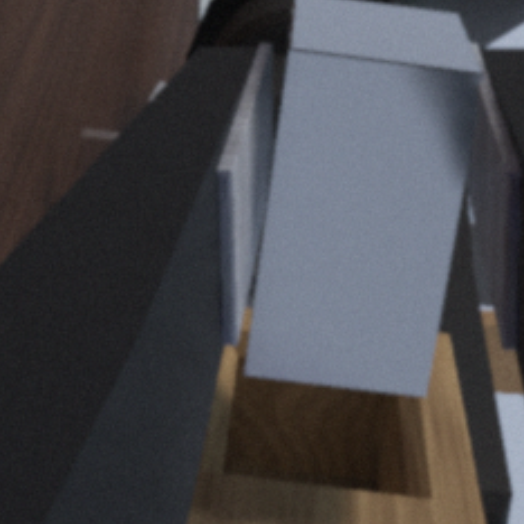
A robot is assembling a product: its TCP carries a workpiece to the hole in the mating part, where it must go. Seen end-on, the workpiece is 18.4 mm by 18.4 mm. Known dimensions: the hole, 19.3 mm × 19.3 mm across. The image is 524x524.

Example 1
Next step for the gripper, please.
It's lined up and straight, so push it straight in.
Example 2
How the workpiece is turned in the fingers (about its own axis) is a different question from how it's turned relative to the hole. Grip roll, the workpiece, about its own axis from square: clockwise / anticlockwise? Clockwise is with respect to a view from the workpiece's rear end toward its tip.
anticlockwise
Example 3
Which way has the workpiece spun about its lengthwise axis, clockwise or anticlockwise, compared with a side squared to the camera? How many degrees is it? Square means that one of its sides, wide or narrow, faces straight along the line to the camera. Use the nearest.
6.0 degrees anticlockwise
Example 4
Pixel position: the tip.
(334, 331)
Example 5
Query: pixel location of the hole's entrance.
(318, 405)
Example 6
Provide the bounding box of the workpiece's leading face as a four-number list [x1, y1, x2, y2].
[244, 274, 425, 398]
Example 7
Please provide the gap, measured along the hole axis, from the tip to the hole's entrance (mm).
9.3
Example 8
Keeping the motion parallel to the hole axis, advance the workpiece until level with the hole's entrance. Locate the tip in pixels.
(322, 405)
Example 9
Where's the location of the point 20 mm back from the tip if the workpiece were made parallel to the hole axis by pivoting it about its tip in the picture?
(361, 163)
